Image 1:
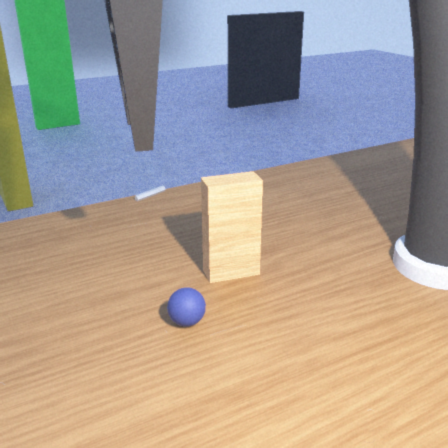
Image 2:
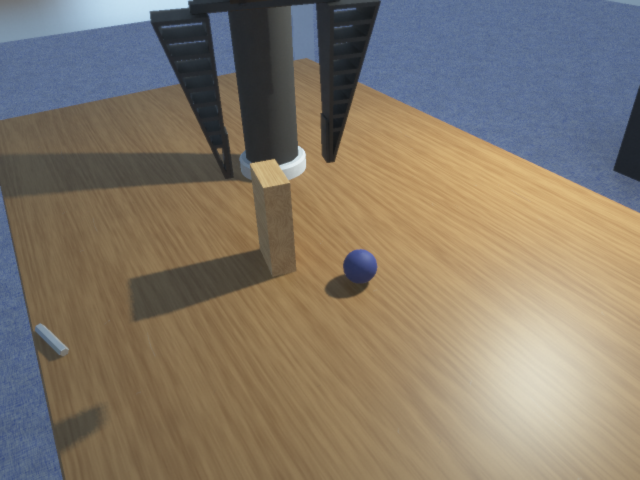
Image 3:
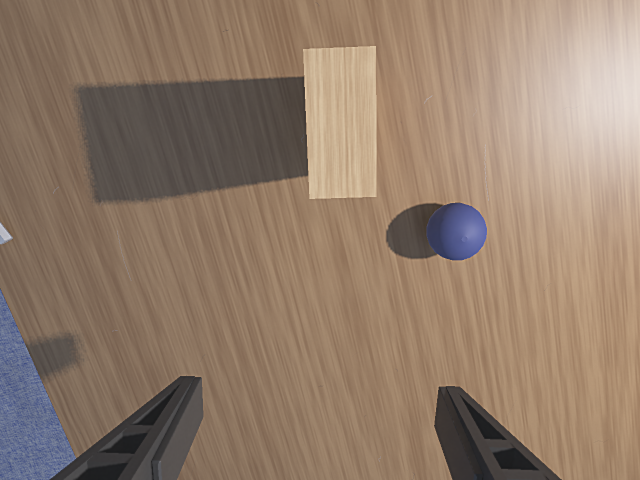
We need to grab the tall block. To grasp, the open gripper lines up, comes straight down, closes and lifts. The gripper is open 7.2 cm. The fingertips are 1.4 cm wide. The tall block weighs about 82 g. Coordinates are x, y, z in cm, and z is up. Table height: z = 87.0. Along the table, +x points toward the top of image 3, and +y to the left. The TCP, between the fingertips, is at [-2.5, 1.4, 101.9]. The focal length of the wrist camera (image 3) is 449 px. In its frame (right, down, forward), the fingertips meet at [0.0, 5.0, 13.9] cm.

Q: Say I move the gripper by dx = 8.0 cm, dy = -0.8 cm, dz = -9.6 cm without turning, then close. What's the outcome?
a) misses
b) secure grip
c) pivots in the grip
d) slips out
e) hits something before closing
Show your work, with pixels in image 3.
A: Open fingertips: [264, 126] and [418, 131]
Their height above the table: 5.4 cm
Way in: clear.
The fingers overlap it by 4.9 cm from their tips.
Width at the pads: 2.5 cm
Once gripped, the pads press on it head-on.
Weight: about 82 g
Center of mass: [338, 124], 0.2 cm horizontally from the middle of where it's gripped
The pads can hold that.
Answer: b
